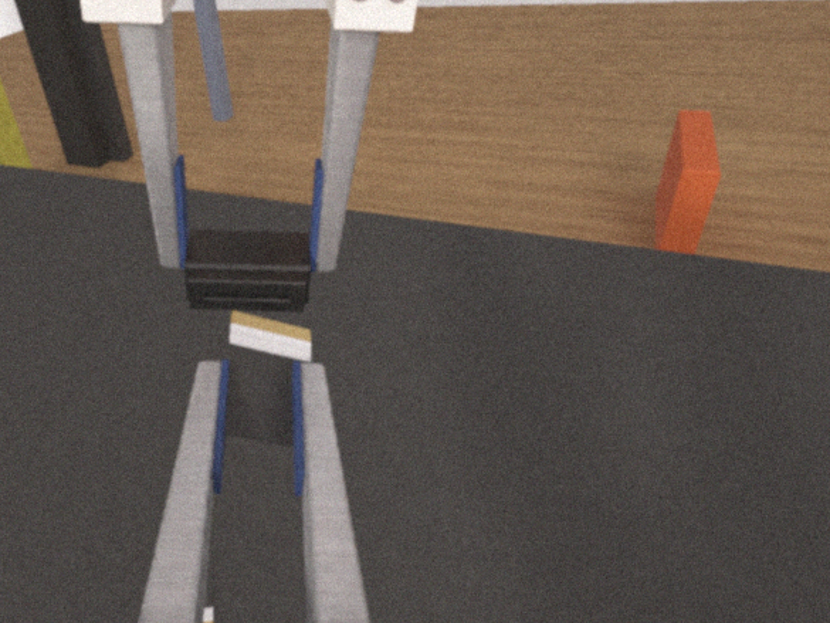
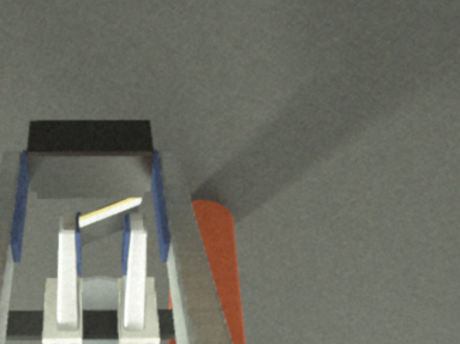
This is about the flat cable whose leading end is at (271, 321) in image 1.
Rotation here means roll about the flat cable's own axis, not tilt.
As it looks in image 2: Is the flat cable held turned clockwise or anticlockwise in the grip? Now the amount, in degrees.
22° anticlockwise
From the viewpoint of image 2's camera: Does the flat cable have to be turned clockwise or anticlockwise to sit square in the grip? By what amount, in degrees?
22° clockwise
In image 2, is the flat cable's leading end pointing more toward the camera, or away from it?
toward
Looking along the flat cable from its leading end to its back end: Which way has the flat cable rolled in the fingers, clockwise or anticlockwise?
anticlockwise
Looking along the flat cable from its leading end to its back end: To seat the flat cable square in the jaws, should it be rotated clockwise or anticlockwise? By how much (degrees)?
22° clockwise
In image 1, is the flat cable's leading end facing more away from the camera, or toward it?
away
